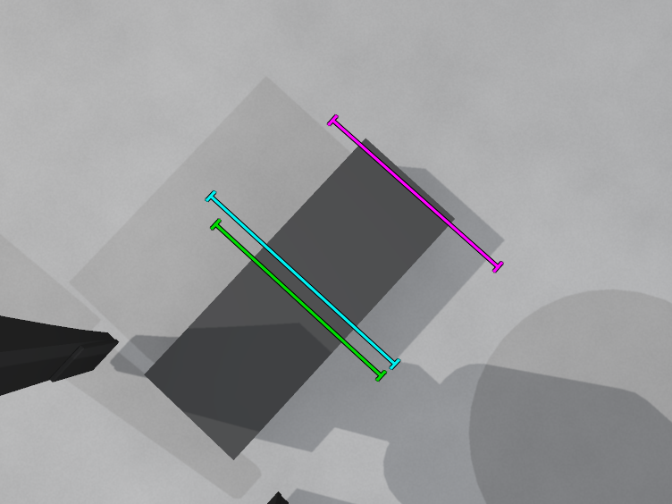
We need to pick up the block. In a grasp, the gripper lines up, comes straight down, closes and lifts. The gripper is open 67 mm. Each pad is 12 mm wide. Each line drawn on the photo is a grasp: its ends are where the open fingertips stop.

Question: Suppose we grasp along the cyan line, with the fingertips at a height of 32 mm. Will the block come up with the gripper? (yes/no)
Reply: no
